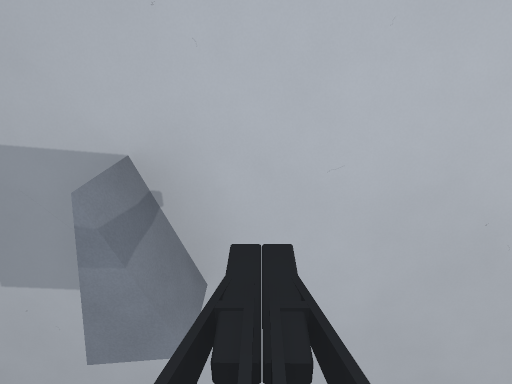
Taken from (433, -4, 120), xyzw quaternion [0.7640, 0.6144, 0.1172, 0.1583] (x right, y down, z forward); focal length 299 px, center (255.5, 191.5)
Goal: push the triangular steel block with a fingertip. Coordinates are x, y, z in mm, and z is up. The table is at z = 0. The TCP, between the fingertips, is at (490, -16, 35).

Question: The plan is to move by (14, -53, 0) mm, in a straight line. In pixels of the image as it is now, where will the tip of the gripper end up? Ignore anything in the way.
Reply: (129, 308)

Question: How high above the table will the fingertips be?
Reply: 35 mm

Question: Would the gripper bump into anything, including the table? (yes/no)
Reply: yes
